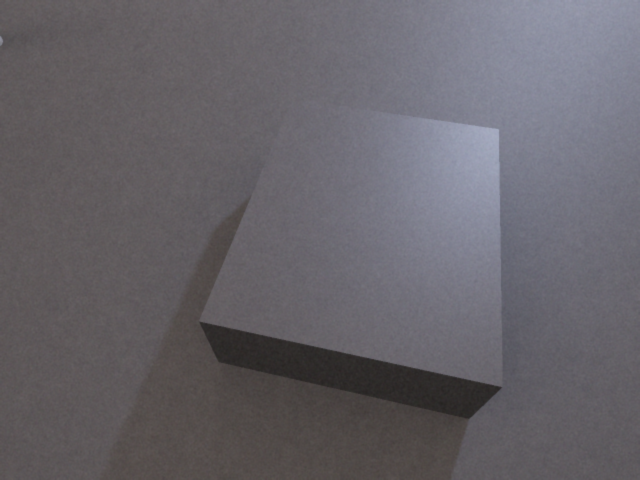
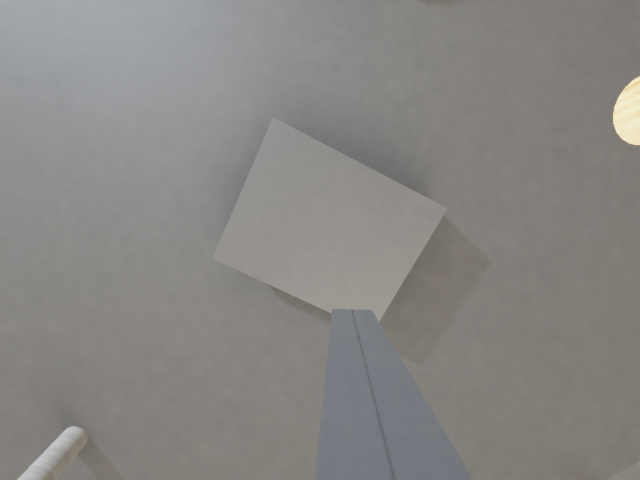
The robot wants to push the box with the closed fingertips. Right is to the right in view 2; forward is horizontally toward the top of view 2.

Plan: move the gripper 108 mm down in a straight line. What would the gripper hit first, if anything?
The box
